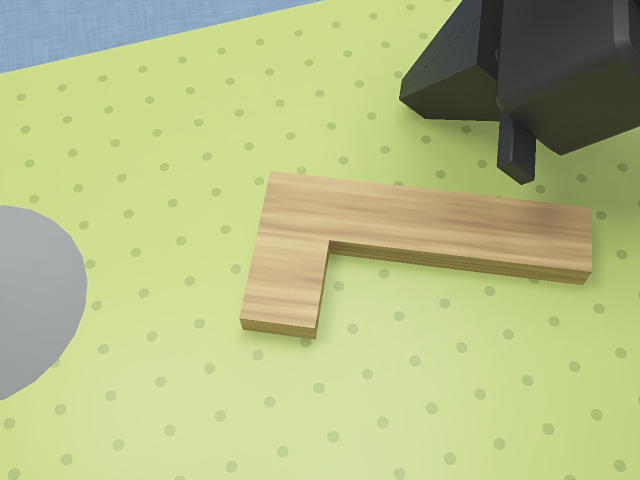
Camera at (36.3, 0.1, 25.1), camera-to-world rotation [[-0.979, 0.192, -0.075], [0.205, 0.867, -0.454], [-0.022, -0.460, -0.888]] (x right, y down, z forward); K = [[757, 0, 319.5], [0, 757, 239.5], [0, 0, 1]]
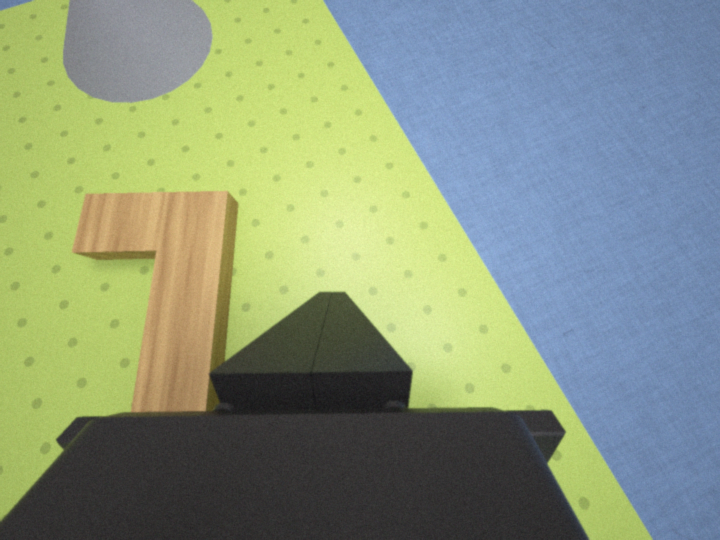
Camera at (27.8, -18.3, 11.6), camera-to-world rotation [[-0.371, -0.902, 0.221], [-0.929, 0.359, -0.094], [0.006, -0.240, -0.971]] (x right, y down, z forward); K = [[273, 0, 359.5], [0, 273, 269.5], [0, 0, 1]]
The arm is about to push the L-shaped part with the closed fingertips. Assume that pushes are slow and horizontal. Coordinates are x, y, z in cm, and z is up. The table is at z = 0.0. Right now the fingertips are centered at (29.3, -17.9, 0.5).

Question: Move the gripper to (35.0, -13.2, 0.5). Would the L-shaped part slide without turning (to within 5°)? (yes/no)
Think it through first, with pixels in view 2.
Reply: The push goes from (333, 306) to (187, 225).
In view 2, it goes mostly left.
The center of mass is at (173, 308).
The push's line passes above the center of mass.
Pushing left, above the center of mass, turns it counterclockwise.
Answer: no
